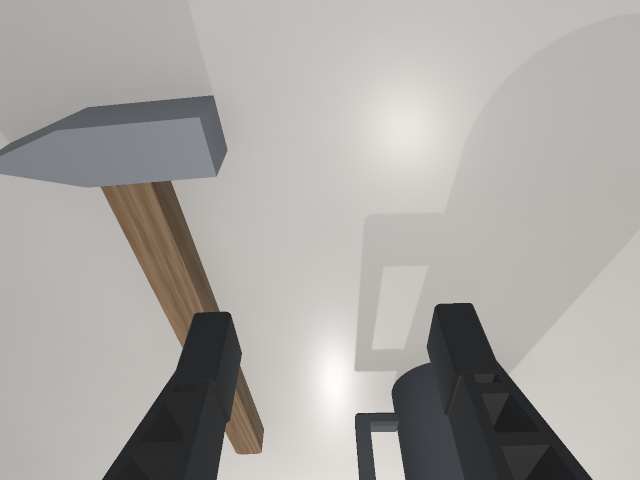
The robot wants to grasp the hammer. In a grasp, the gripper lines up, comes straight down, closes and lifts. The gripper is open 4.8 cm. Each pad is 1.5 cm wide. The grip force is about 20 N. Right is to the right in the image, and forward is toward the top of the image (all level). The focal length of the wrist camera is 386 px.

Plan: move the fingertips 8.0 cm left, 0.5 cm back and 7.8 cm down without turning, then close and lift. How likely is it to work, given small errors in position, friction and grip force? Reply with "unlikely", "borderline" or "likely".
borderline

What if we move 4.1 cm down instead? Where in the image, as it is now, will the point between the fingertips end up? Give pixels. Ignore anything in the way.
(328, 230)

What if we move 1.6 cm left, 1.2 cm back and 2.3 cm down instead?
(278, 296)

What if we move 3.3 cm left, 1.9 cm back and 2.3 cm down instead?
(228, 311)

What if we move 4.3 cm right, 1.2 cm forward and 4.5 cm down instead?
(464, 192)

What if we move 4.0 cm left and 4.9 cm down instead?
(214, 217)

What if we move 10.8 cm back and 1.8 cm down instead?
(326, 450)

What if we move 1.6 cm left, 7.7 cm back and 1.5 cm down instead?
(288, 421)

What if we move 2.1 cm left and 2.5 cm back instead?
(258, 385)
